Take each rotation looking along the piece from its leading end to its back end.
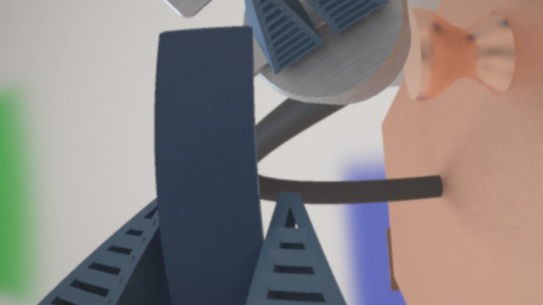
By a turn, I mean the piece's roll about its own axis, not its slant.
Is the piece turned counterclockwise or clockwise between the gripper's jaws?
counterclockwise
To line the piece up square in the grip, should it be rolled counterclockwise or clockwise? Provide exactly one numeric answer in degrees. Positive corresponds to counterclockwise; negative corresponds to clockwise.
-18
